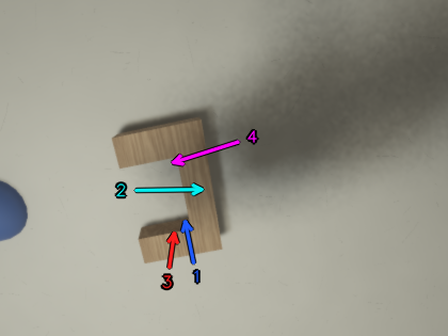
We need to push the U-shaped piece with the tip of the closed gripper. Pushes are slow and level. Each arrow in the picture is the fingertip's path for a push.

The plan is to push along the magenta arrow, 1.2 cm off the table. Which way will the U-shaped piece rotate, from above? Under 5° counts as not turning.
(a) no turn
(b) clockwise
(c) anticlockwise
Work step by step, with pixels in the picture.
The push goes from (237, 142) to (173, 162).
In the picture, it goes mostly left.
The center of mass is at (178, 191).
The push's line passes above the center of mass.
Pushing left, above the center of mass, turns it counterclockwise.
Answer: c
